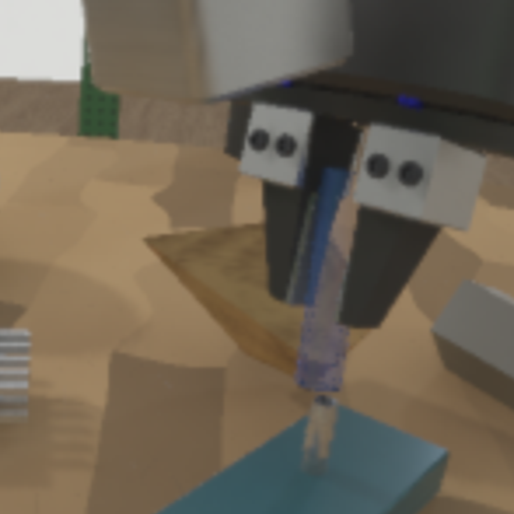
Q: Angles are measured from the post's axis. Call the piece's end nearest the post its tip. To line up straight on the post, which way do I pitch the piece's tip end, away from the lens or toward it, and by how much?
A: Away from the lens, 16°

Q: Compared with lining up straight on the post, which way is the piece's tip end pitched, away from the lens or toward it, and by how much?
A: Toward the lens, 16°

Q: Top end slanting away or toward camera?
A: away

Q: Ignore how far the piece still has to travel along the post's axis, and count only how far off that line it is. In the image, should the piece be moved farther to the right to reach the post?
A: Yes

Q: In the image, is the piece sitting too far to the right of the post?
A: No
